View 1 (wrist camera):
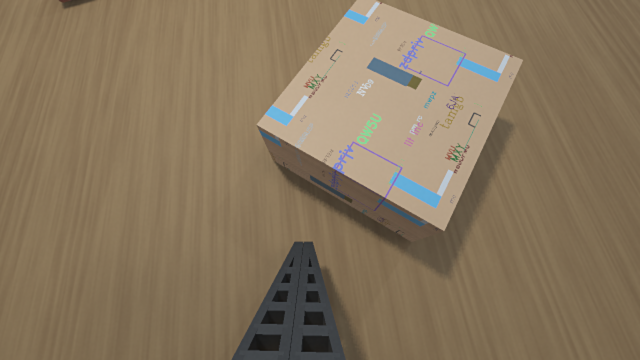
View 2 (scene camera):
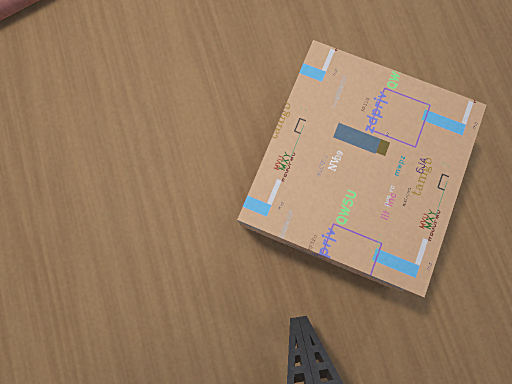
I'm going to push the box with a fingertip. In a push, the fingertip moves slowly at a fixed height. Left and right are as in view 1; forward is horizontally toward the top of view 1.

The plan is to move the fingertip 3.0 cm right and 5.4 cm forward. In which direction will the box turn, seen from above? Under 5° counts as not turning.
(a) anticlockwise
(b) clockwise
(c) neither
c

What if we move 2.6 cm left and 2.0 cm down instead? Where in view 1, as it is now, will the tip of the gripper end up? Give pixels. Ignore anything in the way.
[260, 248]
